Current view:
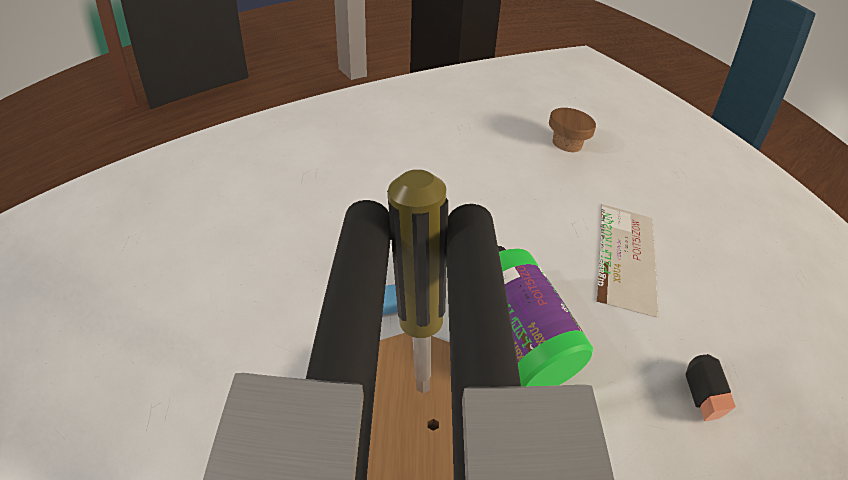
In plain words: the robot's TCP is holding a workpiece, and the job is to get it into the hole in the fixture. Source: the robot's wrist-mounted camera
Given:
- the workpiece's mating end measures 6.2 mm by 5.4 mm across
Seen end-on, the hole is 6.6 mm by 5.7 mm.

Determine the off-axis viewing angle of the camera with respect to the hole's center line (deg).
21 degrees

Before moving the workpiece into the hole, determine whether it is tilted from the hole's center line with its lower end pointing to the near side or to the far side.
near side

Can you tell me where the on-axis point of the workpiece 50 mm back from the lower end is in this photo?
(420, 309)

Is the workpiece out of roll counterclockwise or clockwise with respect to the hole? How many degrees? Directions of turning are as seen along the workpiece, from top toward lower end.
0 degrees

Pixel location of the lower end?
(423, 387)

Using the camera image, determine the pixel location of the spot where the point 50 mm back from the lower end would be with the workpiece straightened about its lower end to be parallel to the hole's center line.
(428, 316)

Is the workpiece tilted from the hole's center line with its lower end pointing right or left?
right

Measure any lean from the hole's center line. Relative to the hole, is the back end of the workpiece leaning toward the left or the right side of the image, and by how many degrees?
Toward the left side, 3 degrees

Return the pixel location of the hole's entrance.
(433, 424)

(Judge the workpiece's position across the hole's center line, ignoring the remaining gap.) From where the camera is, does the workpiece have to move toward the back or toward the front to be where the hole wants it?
back

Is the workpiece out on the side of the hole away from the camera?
No

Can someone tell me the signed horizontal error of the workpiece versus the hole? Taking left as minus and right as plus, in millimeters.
-6.1 mm

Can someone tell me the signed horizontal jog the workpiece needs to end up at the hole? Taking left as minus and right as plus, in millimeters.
+6.1 mm

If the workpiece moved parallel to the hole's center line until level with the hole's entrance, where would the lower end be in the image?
(420, 425)

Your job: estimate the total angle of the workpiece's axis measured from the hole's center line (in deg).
4 degrees
